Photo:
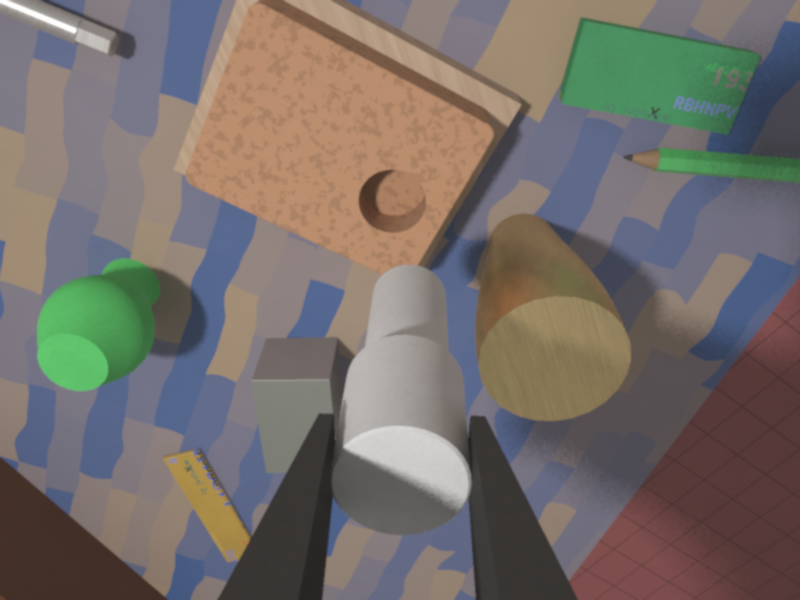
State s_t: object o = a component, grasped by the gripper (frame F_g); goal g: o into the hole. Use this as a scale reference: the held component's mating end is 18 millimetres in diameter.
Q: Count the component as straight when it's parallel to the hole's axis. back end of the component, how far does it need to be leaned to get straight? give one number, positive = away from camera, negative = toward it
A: +2.0°

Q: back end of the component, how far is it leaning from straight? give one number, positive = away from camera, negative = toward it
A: -2.0°

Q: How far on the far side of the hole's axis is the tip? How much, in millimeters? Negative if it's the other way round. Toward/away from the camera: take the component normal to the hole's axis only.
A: +8.2

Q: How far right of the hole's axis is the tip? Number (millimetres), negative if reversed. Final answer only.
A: +6.2

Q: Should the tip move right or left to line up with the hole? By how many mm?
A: left, 6.2 mm
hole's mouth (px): (392, 201)
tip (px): (409, 297)
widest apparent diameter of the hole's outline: 68 px
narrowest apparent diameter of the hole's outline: 63 px
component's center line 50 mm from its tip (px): (403, 423)
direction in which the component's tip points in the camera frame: [0.03, -0.47, 0.88]
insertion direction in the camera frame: [0.03, -0.50, 0.87]
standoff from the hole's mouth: 41.2 mm
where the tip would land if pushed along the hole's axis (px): (411, 229)
